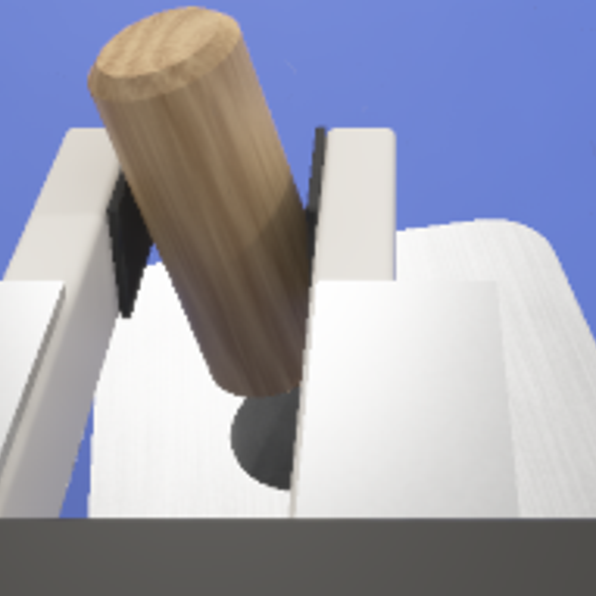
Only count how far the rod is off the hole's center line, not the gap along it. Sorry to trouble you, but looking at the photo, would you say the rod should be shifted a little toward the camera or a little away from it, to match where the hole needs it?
away
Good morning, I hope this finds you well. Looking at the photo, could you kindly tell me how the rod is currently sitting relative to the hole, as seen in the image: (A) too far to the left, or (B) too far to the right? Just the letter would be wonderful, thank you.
A
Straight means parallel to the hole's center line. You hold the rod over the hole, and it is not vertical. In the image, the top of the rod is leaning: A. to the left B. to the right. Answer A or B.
A
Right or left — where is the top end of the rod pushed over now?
It is pushed over to the left.
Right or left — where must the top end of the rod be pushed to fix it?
It must be pushed to the right.
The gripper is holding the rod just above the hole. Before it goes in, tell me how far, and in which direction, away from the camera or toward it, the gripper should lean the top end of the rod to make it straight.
3 degrees, toward the camera
